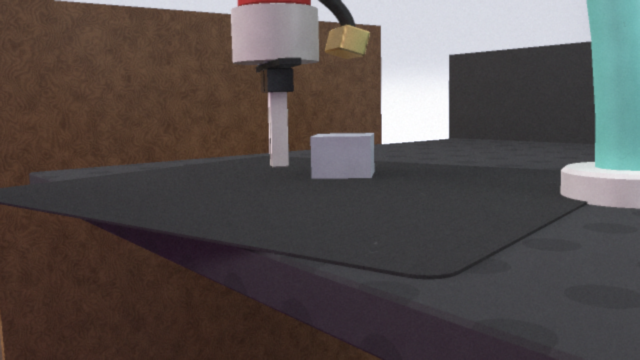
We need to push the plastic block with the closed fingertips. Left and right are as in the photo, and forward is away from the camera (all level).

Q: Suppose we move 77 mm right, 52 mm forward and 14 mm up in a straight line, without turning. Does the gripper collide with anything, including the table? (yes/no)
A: yes
